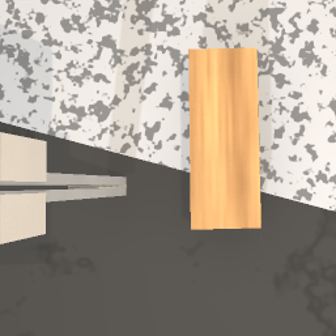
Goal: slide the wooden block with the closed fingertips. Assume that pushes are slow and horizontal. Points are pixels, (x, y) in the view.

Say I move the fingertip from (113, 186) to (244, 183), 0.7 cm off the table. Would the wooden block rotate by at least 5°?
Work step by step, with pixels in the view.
In the view, it goes mostly right.
The center of mass is at (226, 140).
The push's line passes below the center of mass.
Pushing right, below the center of mass, turns it counterclockwise.
Answer: Yes
